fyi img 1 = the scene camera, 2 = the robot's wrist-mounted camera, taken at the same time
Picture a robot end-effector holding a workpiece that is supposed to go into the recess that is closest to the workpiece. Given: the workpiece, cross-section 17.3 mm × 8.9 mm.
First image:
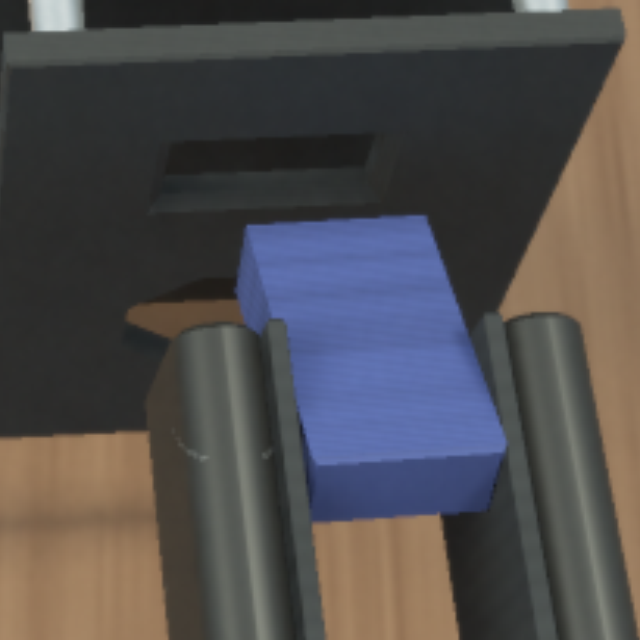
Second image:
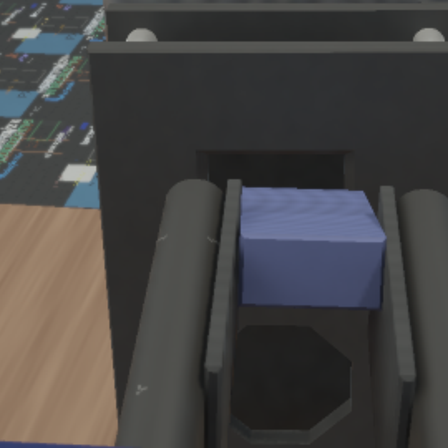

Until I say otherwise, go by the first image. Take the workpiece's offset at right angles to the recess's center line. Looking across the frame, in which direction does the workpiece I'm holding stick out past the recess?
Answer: To the right.
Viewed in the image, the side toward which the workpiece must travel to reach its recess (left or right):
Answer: Left
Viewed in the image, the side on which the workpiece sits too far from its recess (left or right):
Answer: Right
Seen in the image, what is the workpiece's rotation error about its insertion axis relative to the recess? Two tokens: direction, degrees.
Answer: clockwise 3
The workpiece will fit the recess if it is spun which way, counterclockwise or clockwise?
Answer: counterclockwise
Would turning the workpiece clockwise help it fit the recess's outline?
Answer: No.
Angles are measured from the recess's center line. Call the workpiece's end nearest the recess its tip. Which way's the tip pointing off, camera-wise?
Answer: Away from the camera.
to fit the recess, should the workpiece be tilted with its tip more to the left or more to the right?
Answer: right
